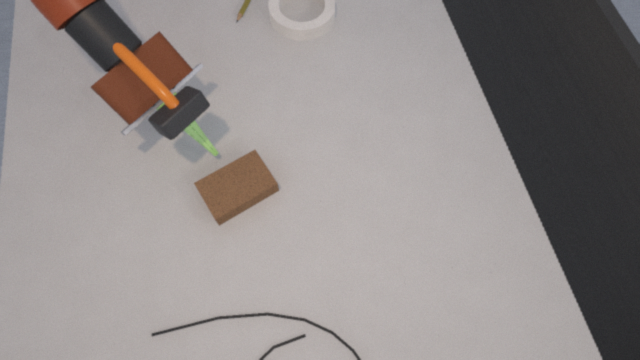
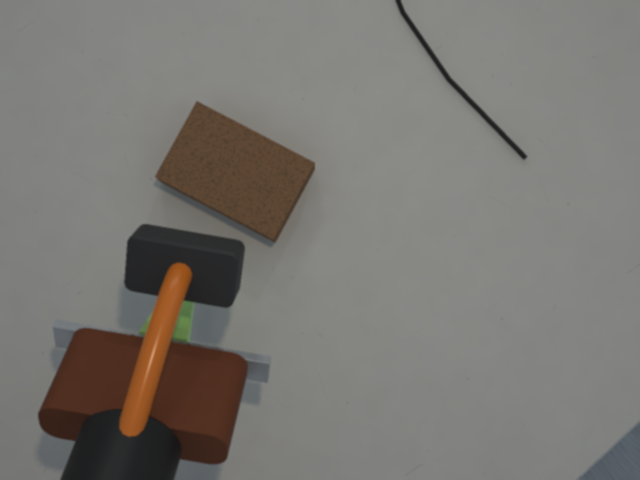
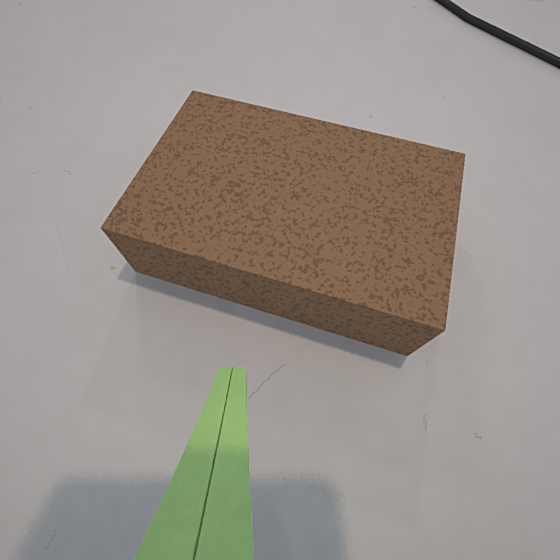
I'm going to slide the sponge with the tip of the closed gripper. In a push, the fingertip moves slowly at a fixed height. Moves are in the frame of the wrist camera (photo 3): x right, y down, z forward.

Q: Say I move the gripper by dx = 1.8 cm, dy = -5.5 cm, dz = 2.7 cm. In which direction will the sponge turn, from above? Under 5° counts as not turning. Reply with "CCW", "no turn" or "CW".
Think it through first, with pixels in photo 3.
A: The push goes from [233, 376] to [299, 183].
In photo 3, it goes mostly up.
The center of mass is at [293, 215]. Projected to the push's height, it's at [294, 203].
The push's line passes through the center of mass.
Pushing up, through the center of mass, slides it with almost no turn.
Answer: no turn
